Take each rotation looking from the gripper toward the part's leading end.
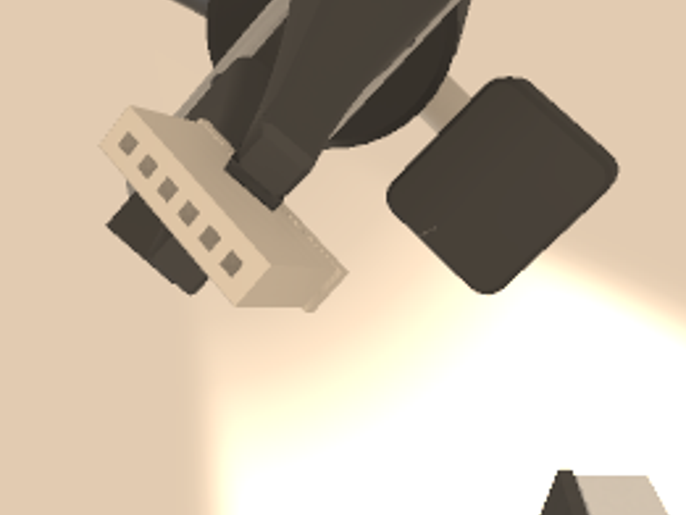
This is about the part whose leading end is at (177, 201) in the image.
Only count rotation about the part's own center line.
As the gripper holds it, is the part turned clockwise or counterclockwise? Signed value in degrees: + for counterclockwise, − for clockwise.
-3
